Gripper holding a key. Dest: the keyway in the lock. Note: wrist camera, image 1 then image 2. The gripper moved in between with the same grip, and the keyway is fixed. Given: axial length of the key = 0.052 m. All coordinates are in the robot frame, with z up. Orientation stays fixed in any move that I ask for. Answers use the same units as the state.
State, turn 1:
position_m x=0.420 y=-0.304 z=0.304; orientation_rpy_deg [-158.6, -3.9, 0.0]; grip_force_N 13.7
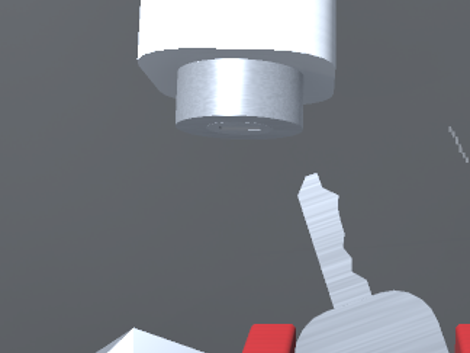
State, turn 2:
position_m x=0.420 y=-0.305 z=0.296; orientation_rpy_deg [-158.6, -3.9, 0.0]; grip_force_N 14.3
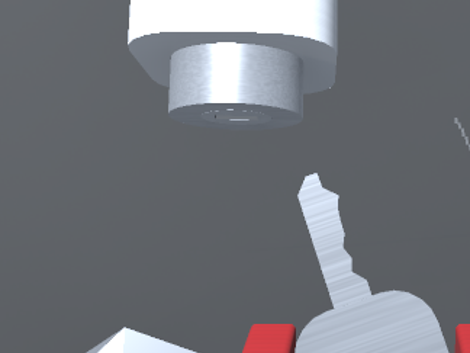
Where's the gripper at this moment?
x=0.420 y=-0.305 z=0.296
